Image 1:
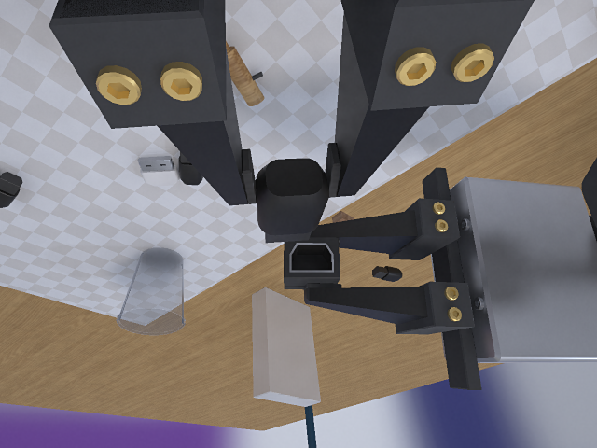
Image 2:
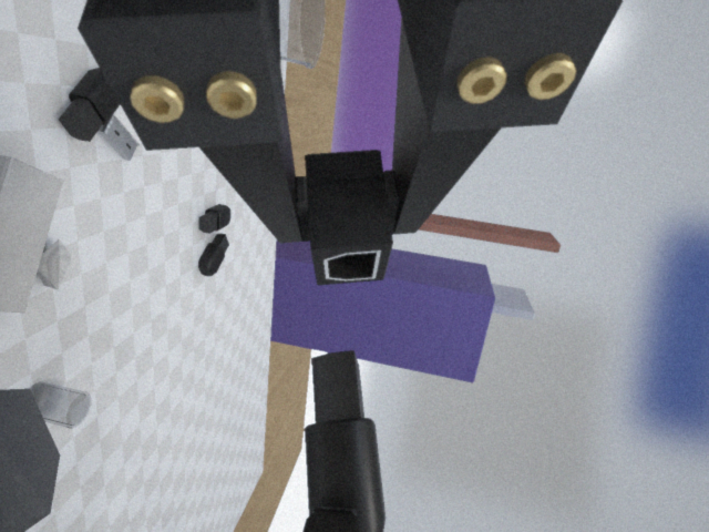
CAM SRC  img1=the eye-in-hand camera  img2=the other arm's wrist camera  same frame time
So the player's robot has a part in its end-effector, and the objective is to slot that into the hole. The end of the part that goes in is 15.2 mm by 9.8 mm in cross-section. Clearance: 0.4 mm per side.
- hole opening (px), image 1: x=311, y=257
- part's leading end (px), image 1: x=285, y=228
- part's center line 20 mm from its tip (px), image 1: x=289, y=206
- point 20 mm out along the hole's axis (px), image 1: x=314, y=241
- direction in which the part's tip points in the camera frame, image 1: [-0.09, 0.35, 0.93]
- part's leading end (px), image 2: x=335, y=359
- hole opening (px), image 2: x=351, y=267
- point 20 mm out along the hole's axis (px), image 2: x=360, y=356
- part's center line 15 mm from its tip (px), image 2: x=341, y=428
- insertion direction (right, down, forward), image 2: [-0.09, -0.93, 0.35]
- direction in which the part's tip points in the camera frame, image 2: [-0.10, -0.91, 0.41]
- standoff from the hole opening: 0.019 m
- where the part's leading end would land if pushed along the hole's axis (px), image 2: x=329, y=283
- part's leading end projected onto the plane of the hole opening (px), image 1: x=286, y=244
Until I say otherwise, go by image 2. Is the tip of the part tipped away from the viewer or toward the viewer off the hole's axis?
away
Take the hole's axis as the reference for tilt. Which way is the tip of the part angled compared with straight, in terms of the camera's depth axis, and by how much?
Away from the camera, 4°
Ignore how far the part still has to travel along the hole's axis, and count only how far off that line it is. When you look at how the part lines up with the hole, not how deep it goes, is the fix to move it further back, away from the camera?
No
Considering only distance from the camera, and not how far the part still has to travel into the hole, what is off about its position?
It is too far from the camera
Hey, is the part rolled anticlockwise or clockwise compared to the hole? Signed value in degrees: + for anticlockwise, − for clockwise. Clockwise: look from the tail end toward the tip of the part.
6
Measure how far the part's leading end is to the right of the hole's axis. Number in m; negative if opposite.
-0.005
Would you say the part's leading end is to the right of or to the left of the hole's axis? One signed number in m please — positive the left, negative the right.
0.005
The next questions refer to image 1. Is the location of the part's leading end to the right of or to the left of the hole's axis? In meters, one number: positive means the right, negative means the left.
-0.011
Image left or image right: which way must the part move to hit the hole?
Image right
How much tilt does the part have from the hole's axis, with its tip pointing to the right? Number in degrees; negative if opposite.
-4
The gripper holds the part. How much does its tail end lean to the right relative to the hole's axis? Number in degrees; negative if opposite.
4
